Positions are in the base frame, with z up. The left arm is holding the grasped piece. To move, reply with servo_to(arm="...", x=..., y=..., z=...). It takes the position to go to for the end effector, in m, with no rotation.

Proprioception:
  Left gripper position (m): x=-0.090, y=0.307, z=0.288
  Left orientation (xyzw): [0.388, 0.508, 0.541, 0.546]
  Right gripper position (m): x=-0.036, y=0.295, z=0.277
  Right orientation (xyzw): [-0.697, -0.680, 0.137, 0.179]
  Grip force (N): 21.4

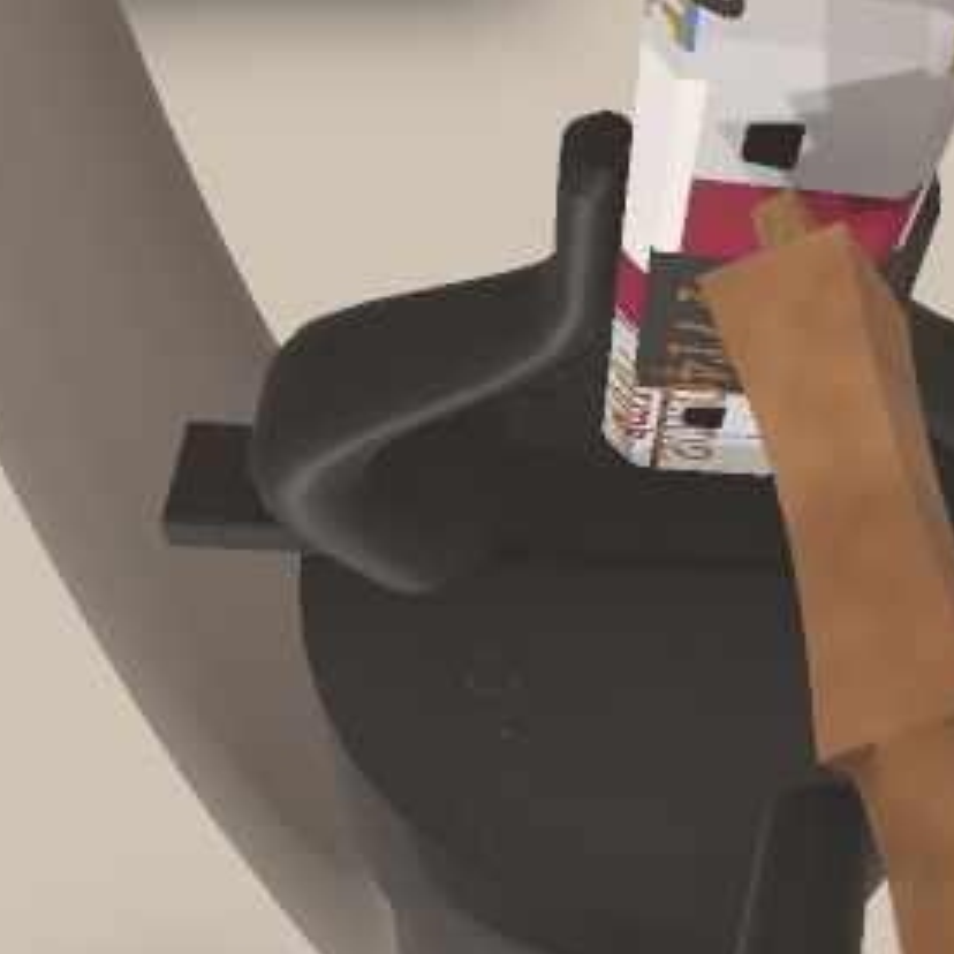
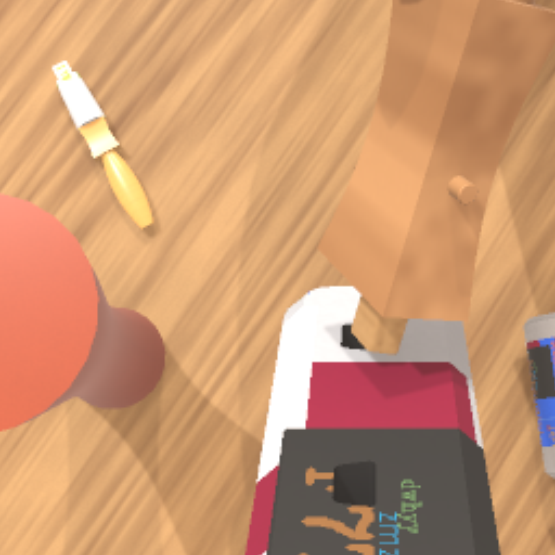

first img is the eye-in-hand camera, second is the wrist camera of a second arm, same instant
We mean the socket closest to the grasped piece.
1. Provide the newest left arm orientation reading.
[0.388, 0.508, 0.541, 0.546]

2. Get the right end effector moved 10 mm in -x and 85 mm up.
servo_to(arm="right", x=-0.046, y=0.295, z=0.362)
